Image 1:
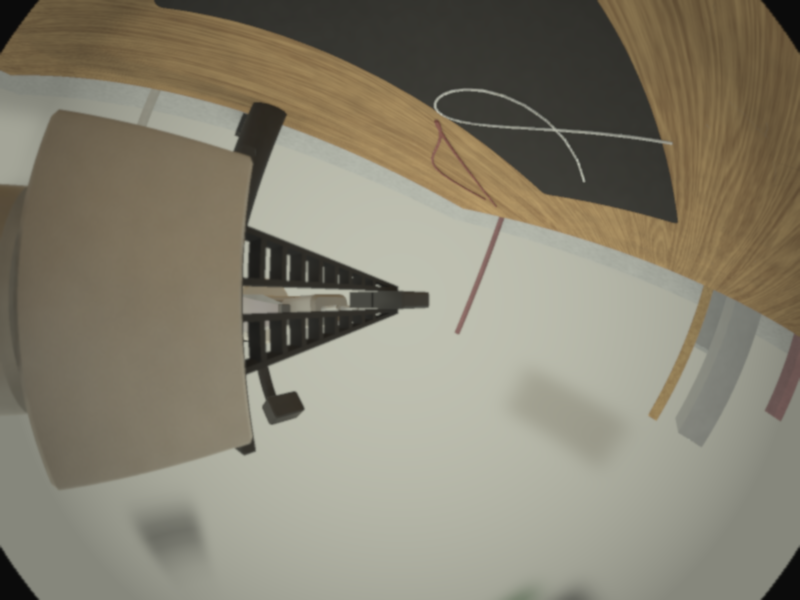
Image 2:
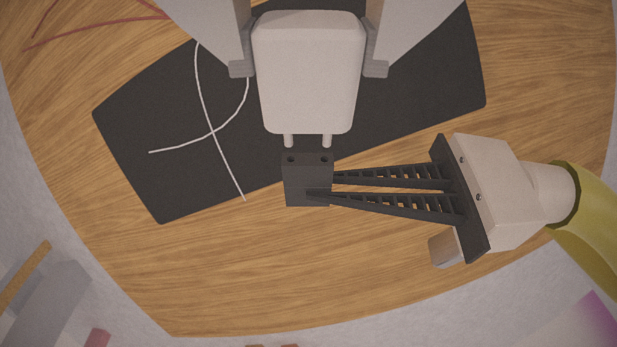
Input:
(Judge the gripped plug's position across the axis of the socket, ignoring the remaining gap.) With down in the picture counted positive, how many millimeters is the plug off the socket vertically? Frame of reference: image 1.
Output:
5.4 mm

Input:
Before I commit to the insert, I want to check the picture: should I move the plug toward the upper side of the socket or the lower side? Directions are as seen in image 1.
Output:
Move it toward the upper side in the picture.

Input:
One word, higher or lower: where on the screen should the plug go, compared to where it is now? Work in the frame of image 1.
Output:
higher

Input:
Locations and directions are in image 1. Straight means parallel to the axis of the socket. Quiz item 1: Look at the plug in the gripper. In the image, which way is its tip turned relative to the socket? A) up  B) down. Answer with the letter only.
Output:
A
